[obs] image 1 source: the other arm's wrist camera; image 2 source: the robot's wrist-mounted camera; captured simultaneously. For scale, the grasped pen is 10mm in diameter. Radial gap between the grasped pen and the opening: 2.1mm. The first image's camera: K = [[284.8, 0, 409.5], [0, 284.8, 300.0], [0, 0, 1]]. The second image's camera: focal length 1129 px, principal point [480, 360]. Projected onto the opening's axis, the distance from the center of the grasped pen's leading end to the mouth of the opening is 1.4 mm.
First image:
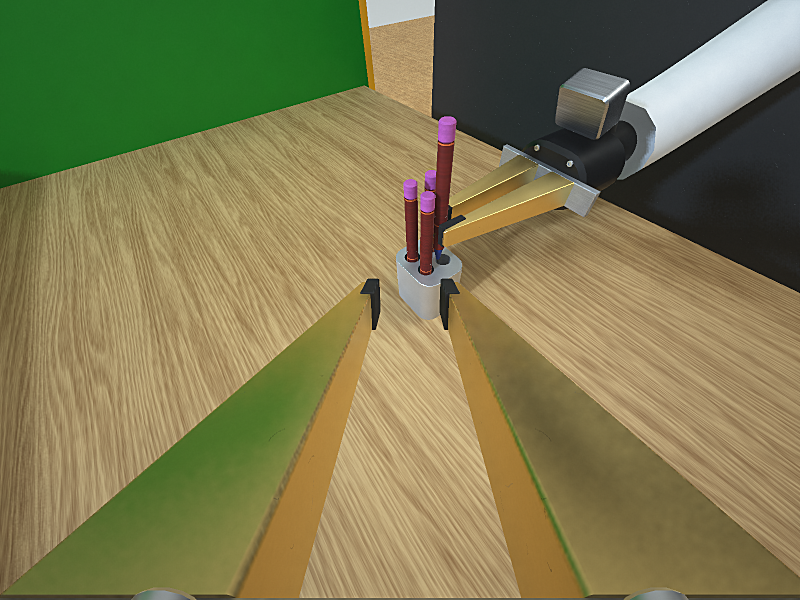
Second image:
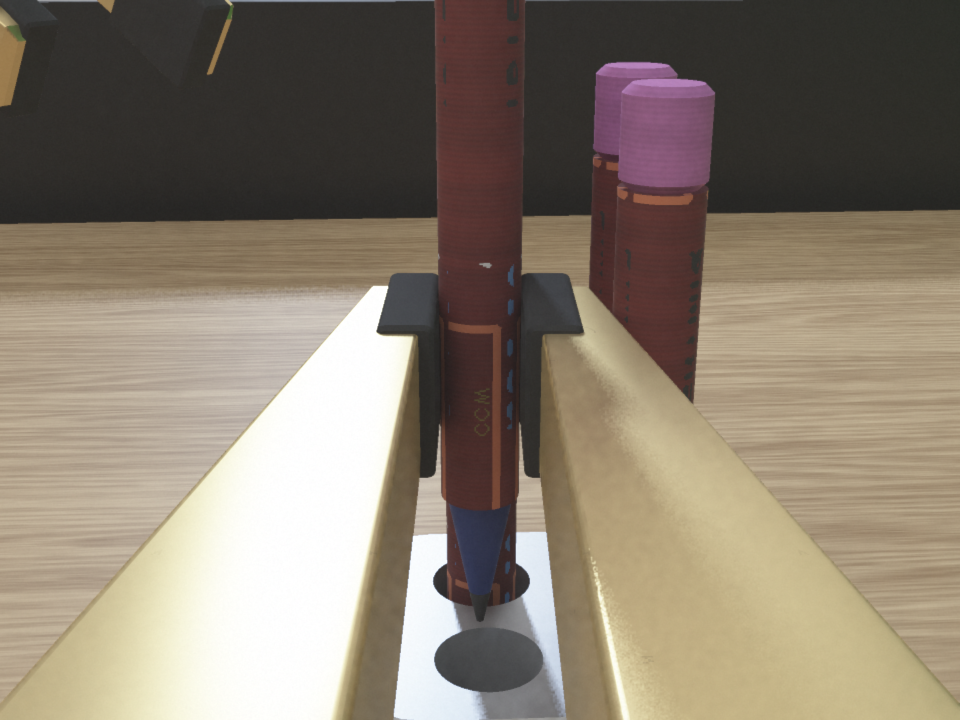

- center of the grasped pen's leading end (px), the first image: [437, 262]
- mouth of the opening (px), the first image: [442, 259]
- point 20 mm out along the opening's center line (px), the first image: [444, 242]
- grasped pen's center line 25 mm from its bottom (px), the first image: [439, 240]
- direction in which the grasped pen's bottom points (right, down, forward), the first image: [0.03, 0.60, 0.80]
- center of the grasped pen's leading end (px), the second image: [480, 619]
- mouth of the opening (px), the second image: [488, 658]
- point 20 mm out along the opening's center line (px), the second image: [489, 519]
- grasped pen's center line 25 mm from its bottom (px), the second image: [480, 449]
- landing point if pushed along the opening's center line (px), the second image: [480, 628]
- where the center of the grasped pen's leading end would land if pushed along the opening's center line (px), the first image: [437, 263]

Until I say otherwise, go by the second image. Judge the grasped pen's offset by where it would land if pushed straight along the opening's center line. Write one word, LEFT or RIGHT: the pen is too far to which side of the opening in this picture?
LEFT

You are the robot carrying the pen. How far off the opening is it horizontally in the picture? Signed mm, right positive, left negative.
-1.1 mm

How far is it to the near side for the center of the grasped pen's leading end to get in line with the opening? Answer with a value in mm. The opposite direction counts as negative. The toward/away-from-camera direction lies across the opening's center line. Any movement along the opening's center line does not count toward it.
6.8

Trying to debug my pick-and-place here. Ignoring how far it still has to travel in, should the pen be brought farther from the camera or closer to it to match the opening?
Closer
